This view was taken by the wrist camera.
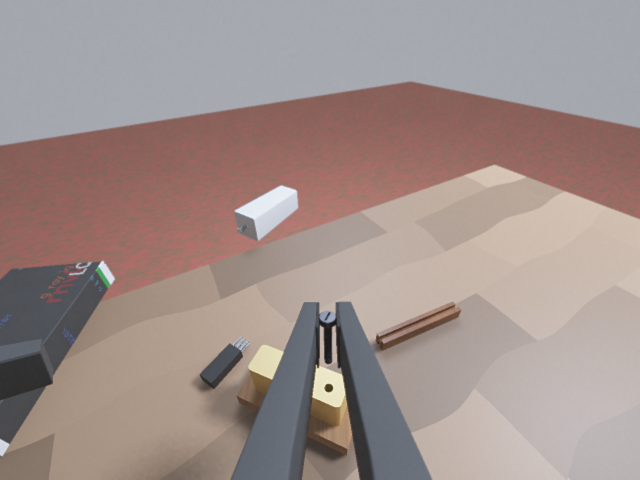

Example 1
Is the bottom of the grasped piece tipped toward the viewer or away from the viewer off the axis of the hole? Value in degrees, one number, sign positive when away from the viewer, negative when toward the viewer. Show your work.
Bottom at (328, 361)
20 mm back along its center line: (327, 331)
If it were straight, that would be at (327, 335)
The difference has a component of 4.7 px away from the viewer
At about 1.97 px/mm, that's 4.7 / 1.97 = 2.4 mm
Its rear end leans asin(2.4 / 20) = 7° that way, so its bottom points toward the viewer
=> -7
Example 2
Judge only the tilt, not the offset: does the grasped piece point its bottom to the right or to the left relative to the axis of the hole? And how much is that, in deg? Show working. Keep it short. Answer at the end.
Bottom at (328, 361)
20 mm back along its center line: (327, 331)
If it were straight, that would be at (327, 335)
The difference has a component of 0.0 px to the left
At about 2.3 px/mm, that's 0.0 / 2.3 = 0.0 mm
Its rear end leans asin(0.0 / 20) = 0° that way
=> 0°
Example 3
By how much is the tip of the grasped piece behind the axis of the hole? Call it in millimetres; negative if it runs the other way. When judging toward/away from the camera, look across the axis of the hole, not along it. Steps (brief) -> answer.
Bottom at (328, 361), hole at (328, 388)
Gap along the axis ≈ 30.1 mm
Pushed straight in, it lands at (328, 391)
Its miss has a component of 3.7 px toward the viewer
Scale that way ≈ 1.88 px/mm
Offset = 3.7 / 1.88 = 2.0 mm
=> -2.0
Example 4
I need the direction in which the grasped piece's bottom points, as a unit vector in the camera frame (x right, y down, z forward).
[0.03, 0.86, 0.51]
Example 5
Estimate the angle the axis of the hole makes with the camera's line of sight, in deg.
26
